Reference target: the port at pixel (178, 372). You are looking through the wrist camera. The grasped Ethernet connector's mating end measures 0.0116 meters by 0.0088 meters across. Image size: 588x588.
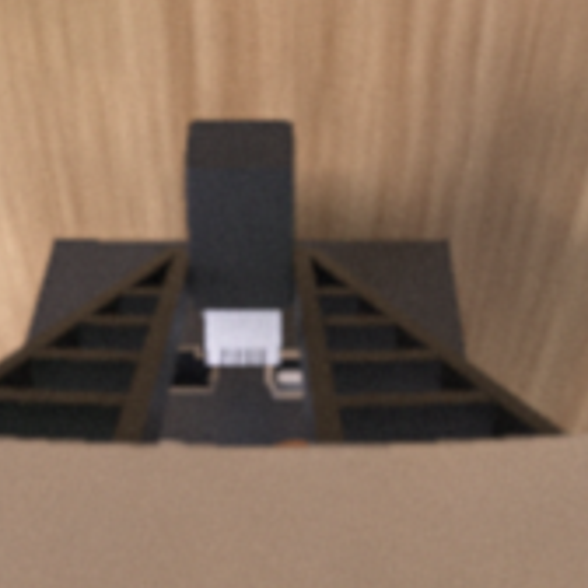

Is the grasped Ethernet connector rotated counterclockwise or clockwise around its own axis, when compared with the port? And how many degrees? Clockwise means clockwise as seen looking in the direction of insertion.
Counterclockwise, 2°
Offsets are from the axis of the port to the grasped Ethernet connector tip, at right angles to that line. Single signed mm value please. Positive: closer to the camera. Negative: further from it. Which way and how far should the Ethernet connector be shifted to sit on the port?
-2
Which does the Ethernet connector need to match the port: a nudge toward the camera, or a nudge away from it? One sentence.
It needs a nudge away from the camera.
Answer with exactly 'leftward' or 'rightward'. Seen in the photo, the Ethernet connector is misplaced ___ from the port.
rightward
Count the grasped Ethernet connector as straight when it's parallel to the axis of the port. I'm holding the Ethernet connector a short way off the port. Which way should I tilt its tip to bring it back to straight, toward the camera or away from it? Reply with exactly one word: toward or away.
away
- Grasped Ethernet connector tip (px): (243, 351)
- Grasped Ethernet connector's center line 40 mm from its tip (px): (240, 154)
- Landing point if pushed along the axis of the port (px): (245, 375)
